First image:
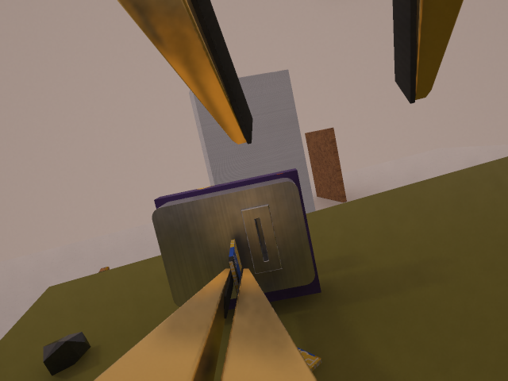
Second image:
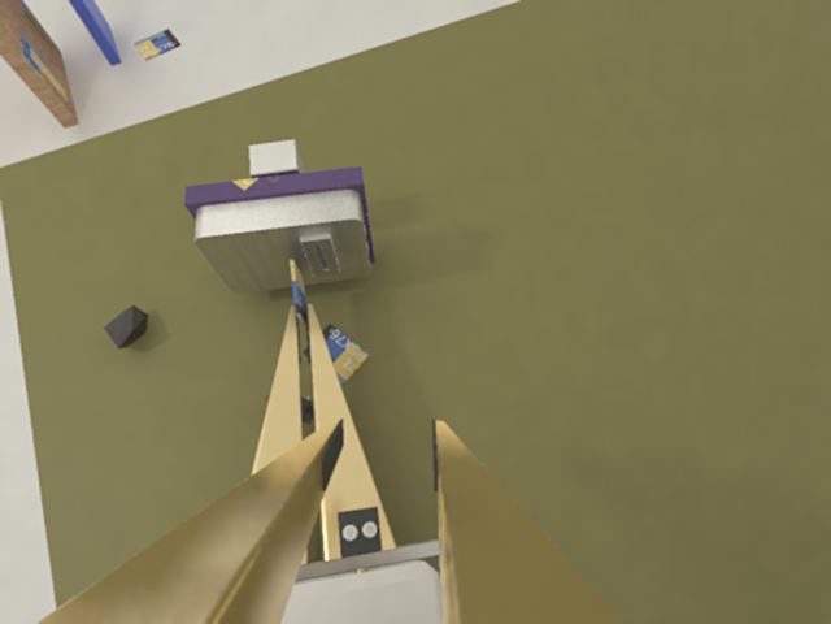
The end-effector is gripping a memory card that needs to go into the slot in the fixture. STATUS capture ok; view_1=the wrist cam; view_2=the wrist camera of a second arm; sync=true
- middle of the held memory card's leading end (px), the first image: [238, 259]
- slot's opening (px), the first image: [261, 240]
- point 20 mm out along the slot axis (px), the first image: [261, 252]
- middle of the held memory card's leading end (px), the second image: [297, 270]
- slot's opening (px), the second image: [321, 258]
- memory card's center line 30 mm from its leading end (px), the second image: [302, 319]
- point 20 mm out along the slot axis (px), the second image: [324, 291]
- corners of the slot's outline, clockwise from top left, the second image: [314, 246], [320, 246], [327, 269], [322, 270]
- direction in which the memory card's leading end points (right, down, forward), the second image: [-0.20, -0.89, 0.40]
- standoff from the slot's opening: 0.4 mm
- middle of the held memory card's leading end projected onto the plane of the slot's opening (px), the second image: [297, 269]
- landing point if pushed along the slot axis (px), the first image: [238, 259]
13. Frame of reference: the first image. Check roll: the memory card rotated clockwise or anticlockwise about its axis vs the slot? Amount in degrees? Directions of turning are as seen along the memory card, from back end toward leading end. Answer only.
anticlockwise, 1 degree
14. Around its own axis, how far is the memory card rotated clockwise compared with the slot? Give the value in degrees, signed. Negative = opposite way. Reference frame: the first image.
-1
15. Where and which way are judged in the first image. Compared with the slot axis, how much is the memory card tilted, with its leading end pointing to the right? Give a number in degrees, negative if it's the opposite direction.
-3
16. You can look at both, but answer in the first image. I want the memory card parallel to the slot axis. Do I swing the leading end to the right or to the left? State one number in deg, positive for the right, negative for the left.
3
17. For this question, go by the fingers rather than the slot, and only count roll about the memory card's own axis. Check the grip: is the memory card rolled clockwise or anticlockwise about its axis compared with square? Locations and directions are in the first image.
anticlockwise
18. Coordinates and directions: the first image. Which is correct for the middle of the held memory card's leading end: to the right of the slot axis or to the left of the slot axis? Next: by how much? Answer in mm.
left, 11.6 mm
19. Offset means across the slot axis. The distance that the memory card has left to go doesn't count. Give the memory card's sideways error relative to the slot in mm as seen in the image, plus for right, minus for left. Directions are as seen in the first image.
-11.6 mm
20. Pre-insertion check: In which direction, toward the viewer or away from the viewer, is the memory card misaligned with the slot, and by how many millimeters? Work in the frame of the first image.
Away from the viewer, 12.9 mm
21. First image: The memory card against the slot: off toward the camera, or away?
away
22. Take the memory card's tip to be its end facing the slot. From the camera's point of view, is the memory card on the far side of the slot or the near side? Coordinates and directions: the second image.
The far side
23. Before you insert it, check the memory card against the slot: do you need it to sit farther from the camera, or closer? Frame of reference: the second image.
Closer
